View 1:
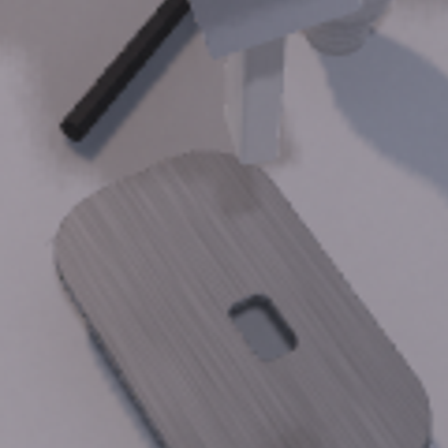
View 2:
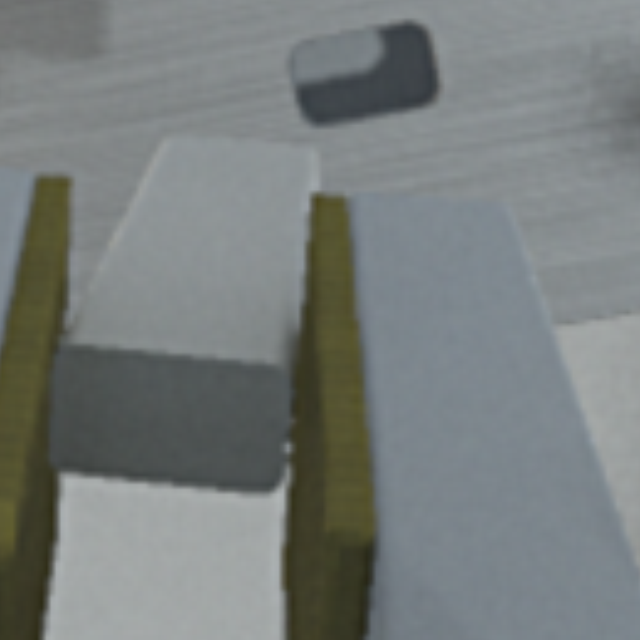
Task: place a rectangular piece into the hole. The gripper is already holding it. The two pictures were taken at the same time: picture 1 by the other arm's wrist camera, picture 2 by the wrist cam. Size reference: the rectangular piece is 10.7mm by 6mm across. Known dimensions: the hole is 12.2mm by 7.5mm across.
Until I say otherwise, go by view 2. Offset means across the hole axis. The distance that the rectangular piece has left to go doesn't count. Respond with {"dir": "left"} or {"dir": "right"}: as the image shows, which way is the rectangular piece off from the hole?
{"dir": "left"}

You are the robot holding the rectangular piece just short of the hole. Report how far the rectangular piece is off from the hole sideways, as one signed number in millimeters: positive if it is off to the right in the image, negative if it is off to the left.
-8 mm

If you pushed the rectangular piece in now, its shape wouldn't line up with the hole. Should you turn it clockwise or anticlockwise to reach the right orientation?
Turn it anticlockwise.

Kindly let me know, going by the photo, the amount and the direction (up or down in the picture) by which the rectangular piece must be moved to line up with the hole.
Up, 1 mm

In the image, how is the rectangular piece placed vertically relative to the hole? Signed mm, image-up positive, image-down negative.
-1 mm
